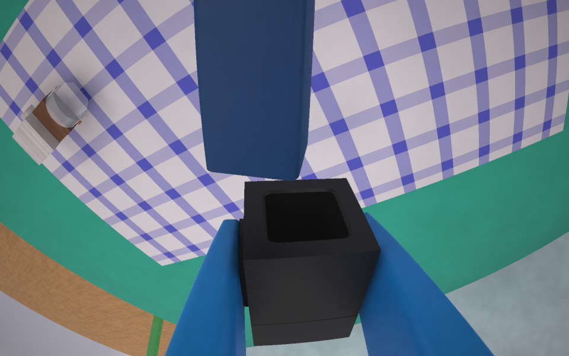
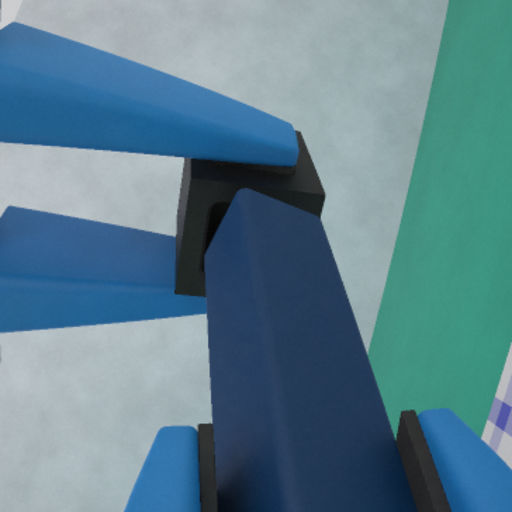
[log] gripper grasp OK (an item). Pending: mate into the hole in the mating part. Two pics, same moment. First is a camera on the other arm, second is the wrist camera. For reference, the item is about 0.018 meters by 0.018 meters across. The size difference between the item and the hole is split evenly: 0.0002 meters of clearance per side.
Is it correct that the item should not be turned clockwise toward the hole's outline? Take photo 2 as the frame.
Yes

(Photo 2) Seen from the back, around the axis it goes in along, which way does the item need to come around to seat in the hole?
Counterclockwise

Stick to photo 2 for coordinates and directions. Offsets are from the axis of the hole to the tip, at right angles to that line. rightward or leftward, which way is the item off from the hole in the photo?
rightward

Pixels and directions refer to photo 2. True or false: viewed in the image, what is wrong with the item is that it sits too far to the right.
True

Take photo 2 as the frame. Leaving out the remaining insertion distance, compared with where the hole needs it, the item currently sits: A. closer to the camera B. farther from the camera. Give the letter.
A

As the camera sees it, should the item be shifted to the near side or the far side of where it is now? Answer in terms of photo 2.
the far side

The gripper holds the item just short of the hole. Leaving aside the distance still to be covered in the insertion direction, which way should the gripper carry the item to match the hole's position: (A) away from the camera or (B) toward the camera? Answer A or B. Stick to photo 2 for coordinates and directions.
A
